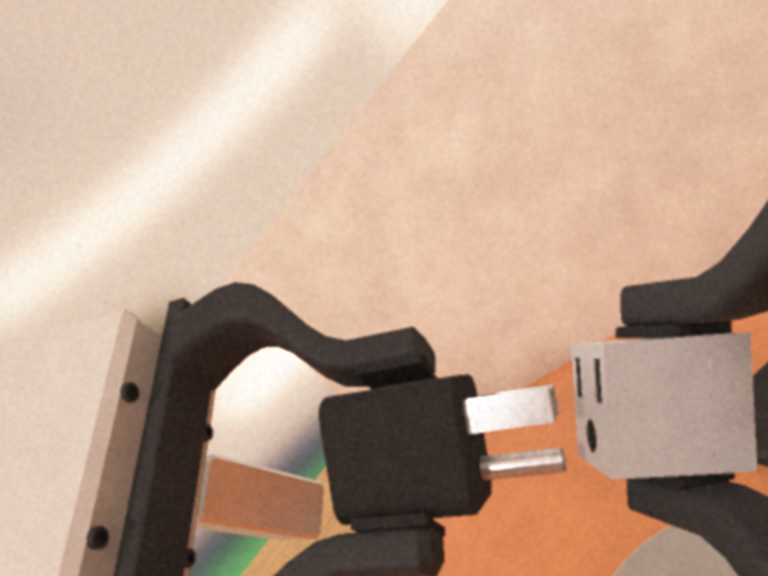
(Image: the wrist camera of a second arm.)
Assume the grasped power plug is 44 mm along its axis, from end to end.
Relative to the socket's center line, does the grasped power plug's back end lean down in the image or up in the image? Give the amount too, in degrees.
Down, 4 degrees

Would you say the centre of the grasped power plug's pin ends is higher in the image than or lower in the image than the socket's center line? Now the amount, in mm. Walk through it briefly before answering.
Leading end at (559, 428), socket at (589, 405)
Gap along the axis ≈ 6.4 mm
Pushed straight in, it lands at (594, 426)
Its miss has a component of 21.4 px down in the image
Scale that way ≈ 5.3 px/mm
Offset = 21.4 / 5.3 = 4.0 mm
Answer: Lower, 4.0 mm

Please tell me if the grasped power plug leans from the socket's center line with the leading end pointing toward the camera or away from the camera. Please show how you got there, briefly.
If it were straight, the grasped power plug would be seen about 78° from end-on
It's seen about 93° from end-on
Its back end leans 93 - 78 = 15° away from the camera, so its leading end points toward the camera
Answer: Toward

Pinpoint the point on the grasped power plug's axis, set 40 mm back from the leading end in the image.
(365, 453)

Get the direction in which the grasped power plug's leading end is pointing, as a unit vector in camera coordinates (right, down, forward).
[0.92, -0.16, -0.35]

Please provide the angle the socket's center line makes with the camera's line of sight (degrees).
75 degrees

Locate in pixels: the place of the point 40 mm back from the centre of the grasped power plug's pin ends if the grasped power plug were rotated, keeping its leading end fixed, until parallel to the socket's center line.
(349, 442)
